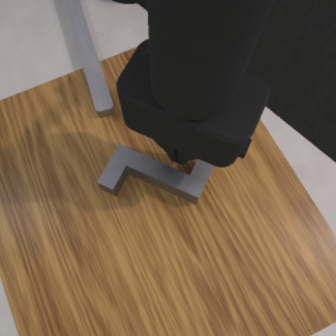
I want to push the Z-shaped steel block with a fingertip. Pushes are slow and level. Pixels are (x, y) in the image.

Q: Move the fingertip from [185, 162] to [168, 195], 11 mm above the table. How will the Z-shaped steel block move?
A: It slides, and turns clockwise by about 30° (seen from above).
